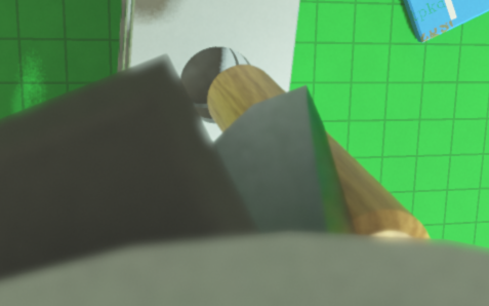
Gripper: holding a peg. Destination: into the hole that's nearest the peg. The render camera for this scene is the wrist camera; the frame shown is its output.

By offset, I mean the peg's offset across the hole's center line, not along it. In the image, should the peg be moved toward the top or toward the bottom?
Bottom
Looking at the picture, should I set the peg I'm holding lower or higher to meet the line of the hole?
lower
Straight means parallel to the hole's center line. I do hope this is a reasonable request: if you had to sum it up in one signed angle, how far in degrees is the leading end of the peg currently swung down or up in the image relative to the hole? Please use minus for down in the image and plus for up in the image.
+6°
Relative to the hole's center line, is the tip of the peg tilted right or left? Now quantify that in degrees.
left, 2 degrees
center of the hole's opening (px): [218, 85]
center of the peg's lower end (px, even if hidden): [240, 96]
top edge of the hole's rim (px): [217, 46]
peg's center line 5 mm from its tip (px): [245, 103]
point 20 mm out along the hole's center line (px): [234, 101]
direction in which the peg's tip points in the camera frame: [-0.31, -0.38, 0.87]
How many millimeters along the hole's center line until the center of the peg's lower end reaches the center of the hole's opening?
Hard to tell when looking along the axis: probably 17 to 37 mm. A look from the side would settle it.
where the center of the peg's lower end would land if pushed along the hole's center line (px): [224, 82]
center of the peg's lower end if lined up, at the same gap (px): [233, 100]
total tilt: 6 degrees
